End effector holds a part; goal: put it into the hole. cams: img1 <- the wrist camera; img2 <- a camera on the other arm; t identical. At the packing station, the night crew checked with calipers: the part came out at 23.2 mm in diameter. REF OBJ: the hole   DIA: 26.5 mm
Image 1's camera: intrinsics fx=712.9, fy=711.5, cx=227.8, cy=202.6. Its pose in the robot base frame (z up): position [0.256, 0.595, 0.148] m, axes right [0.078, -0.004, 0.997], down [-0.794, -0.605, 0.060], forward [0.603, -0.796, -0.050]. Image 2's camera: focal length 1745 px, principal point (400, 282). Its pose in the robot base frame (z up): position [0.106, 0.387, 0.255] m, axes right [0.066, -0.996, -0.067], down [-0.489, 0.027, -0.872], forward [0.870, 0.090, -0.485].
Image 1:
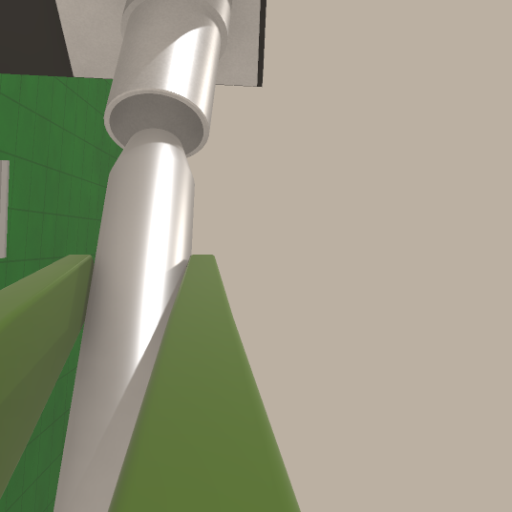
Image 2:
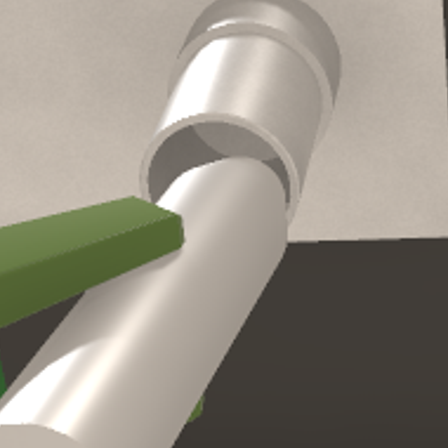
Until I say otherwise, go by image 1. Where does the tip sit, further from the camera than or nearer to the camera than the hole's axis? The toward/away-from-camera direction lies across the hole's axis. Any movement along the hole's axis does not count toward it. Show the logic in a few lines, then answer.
Image 1: tip at (155, 149), hole at (156, 127)
Image 2: tip at (243, 196), hole at (219, 187)
Let g be the gap along the axis, d the offset away from image 1's camera, and s the offset to the right in image 1
s ≈ 0.8 mm
In image 1 it looks 6.0 mm out along the axis: 0.74 g + 0.67 d = 6.0
In image 2 it looks 4.7 mm across the axis (right is positive): 0.98 d - 0.21 s = 4.7
Solving: g = 3.6 mm, d = 5.0 mm
Answer: further
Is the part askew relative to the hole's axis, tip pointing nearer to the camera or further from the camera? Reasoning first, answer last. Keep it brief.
If it were straight, the part would be seen about 49° from end-on
It's seen about 43° from end-on
Its tail end leans 49 - 43 = 6° nearer to the camera, so its tip points further from the camera
Answer: further
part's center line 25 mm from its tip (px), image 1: (148, 214)
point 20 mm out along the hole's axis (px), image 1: (145, 183)
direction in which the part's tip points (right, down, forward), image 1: [0.00, -0.73, 0.69]
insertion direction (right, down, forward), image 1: [0.08, -0.79, 0.60]
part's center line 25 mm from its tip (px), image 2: (205, 252)
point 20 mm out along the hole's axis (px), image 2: (201, 238)
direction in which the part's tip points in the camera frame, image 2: [0.18, -0.42, 0.89]
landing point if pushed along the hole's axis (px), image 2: (246, 188)
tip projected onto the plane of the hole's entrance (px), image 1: (156, 140)
